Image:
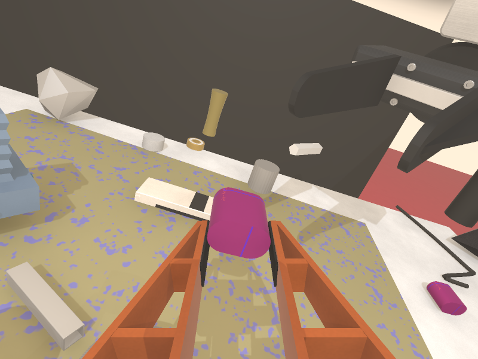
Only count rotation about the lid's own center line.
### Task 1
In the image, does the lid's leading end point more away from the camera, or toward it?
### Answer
away

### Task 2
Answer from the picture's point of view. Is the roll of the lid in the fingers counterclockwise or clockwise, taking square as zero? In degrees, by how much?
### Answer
17 deg clockwise
